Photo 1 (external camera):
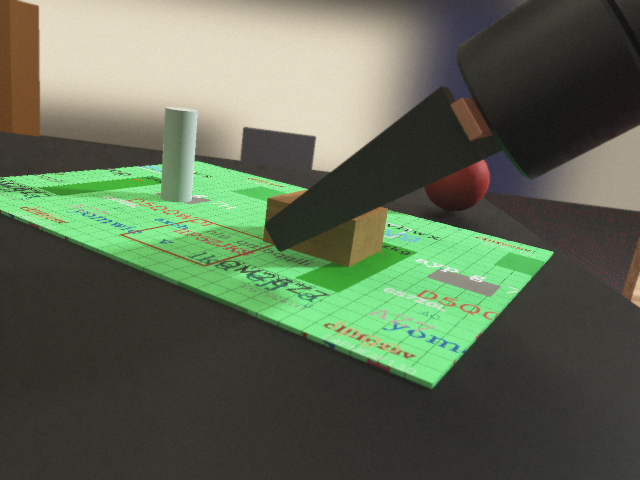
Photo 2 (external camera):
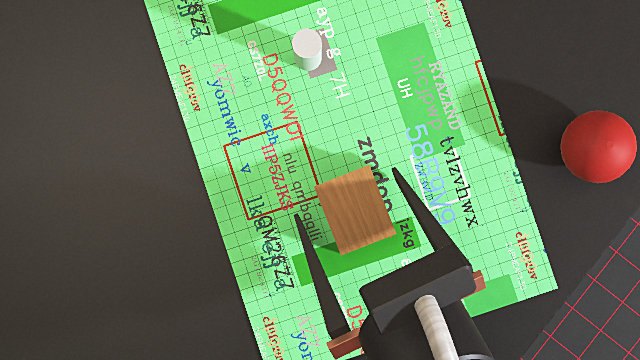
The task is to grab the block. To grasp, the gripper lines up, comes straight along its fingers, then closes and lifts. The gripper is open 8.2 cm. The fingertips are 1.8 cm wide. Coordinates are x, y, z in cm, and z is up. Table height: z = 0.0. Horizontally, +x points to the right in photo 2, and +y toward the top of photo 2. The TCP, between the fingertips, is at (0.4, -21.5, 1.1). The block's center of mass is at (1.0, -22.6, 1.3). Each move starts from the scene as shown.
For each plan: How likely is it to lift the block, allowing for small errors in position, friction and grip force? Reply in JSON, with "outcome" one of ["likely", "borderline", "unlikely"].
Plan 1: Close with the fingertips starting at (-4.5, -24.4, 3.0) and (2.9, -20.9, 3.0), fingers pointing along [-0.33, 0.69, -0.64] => {"outcome": "borderline"}
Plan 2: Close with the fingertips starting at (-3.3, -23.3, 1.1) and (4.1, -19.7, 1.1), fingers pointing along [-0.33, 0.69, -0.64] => {"outcome": "likely"}
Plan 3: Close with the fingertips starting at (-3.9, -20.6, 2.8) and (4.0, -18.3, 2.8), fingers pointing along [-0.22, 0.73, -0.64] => {"outcome": "likely"}
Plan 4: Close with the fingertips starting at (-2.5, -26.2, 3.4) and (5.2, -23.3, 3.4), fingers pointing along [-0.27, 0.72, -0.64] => {"outcome": "unlikely"}
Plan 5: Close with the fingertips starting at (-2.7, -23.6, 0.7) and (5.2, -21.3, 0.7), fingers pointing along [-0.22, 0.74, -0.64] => {"outcome": "likely"}
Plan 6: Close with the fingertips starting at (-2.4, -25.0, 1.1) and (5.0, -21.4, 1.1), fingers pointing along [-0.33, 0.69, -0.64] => {"outcome": "likely"}
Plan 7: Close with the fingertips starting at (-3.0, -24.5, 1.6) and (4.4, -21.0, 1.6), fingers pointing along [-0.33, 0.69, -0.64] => {"outcome": "likely"}
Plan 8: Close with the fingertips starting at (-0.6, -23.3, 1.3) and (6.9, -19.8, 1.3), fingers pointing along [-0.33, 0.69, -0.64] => {"outcome": "unlikely"}
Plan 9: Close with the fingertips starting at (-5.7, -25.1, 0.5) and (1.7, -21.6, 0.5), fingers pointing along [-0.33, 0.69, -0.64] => {"outcome": "unlikely"}
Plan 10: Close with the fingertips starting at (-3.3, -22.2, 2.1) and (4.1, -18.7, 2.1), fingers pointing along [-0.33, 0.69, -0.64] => {"outcome": "likely"}
